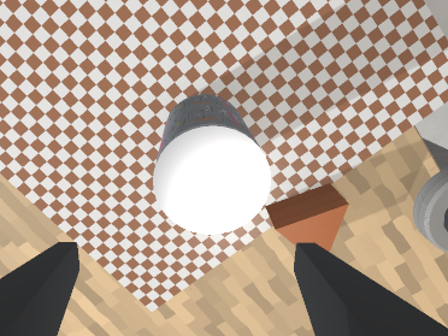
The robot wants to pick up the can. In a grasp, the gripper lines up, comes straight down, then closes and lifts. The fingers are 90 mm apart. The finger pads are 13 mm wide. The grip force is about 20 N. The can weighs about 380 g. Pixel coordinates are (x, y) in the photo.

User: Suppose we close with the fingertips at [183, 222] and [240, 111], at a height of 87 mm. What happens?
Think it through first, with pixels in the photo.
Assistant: Way in: clear.
The fingers overlap it by 23 mm from their tips.
Width at the pads: 73 mm
Once gripped, the pads press on it head-on.
Weight: about 380 g
Center of mass: [207, 153], 1 mm horizontally from the middle of where it's gripped
The pads can hold that.
Answer: It's held firmly, and lifts cleanly.
